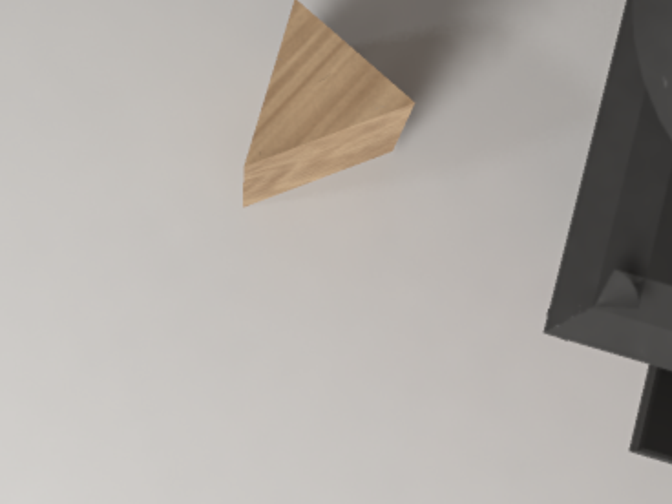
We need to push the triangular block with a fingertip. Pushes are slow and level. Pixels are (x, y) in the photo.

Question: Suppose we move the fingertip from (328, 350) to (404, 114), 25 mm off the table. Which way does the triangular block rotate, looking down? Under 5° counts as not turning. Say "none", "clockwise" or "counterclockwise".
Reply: counterclockwise
